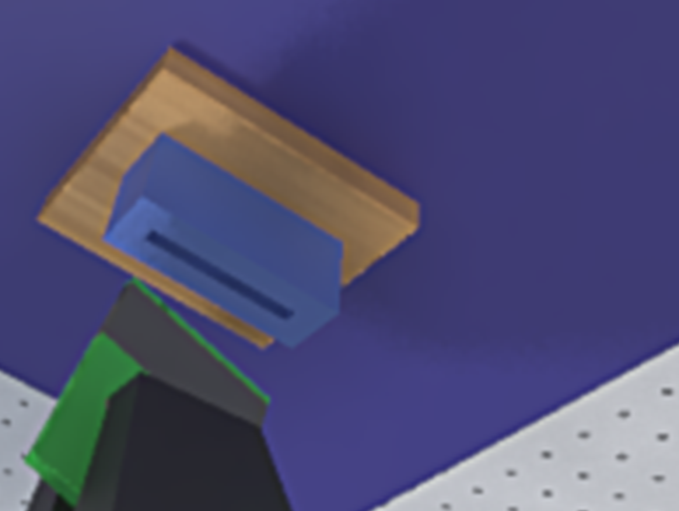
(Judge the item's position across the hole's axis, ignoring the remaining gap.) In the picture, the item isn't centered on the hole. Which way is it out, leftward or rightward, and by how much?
Leftward, 1.4 mm
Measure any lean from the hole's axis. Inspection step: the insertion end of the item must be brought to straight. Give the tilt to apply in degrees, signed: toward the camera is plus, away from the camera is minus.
12°
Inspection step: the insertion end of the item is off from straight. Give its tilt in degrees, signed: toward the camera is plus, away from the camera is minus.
-12°
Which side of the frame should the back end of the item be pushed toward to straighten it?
Right
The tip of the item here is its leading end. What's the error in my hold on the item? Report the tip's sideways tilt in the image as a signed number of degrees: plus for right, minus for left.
8°
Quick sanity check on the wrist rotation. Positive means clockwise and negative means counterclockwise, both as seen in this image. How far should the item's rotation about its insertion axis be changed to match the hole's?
-5°
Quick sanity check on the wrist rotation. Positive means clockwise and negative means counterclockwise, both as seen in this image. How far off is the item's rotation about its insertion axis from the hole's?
5°
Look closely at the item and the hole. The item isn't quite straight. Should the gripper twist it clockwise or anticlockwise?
anticlockwise
